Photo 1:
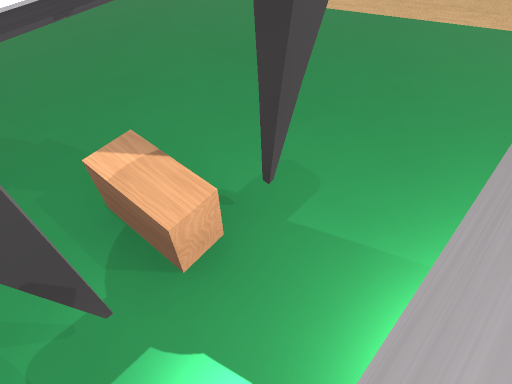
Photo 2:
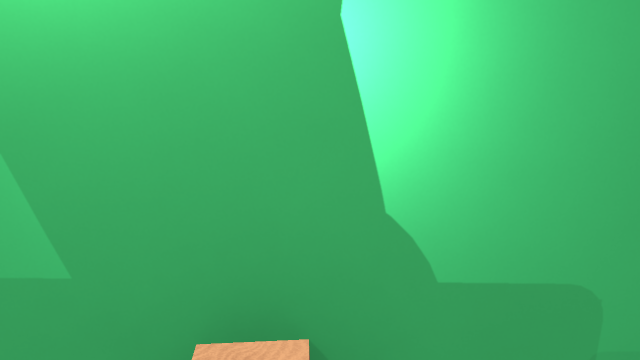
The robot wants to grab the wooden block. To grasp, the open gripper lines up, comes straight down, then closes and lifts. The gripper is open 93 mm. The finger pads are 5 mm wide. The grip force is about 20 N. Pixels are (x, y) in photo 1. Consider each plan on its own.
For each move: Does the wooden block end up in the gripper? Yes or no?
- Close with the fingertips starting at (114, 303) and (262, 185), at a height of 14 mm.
Yes
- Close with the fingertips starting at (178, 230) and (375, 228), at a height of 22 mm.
No
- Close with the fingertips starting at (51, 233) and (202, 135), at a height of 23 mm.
Yes
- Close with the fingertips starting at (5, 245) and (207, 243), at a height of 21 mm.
No
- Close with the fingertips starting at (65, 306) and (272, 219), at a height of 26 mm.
No
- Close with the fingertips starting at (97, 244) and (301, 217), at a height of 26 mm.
No
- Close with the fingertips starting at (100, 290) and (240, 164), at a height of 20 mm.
Yes
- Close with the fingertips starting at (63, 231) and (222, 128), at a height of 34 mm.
Yes
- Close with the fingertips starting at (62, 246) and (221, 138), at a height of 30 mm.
Yes
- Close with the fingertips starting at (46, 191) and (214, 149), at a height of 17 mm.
No
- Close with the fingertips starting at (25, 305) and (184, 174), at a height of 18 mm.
Yes
